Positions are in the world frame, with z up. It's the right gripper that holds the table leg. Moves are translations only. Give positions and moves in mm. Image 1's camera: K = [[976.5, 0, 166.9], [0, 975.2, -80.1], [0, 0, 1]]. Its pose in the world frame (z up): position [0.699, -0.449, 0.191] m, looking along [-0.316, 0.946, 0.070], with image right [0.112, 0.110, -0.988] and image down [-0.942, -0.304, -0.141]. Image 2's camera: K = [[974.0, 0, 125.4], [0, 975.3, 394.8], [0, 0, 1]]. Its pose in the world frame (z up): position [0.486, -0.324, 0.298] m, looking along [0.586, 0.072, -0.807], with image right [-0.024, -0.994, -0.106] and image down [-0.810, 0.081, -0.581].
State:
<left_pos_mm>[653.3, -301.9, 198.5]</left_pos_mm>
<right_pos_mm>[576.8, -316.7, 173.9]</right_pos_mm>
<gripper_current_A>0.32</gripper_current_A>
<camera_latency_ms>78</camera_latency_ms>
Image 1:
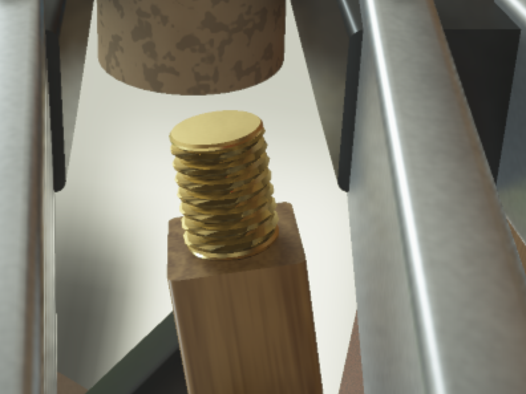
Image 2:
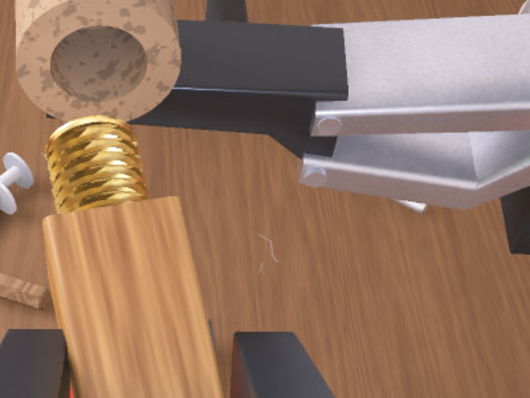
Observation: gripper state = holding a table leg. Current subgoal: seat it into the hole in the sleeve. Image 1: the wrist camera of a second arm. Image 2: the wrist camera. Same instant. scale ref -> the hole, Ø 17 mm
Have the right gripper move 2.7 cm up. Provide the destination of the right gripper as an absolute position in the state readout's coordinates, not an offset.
[576.8, -316.7, 200.9]
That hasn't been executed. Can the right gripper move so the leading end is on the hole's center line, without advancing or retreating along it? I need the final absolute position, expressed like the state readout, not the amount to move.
[576.4, -319.5, 177.7]
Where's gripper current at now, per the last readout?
0.32 A
